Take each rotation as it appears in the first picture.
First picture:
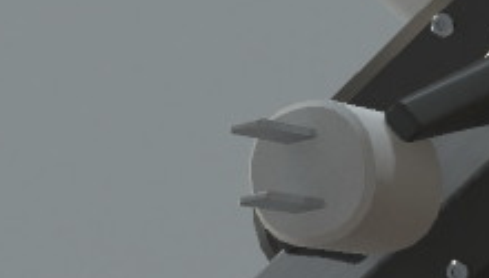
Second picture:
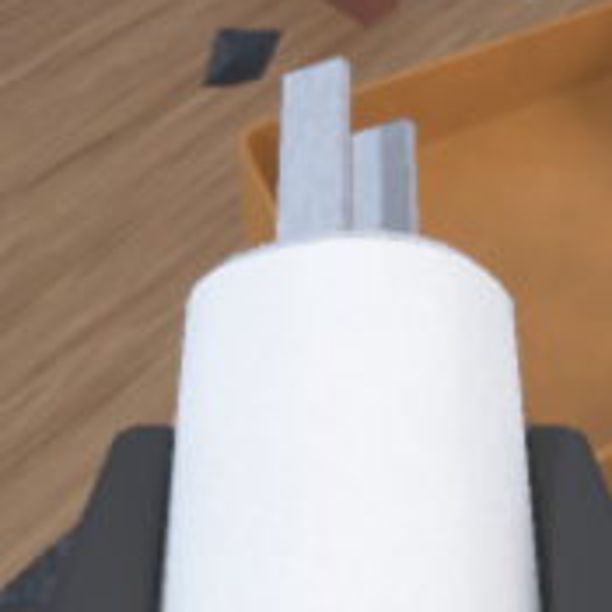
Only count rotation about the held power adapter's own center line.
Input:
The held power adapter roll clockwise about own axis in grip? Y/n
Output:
yes
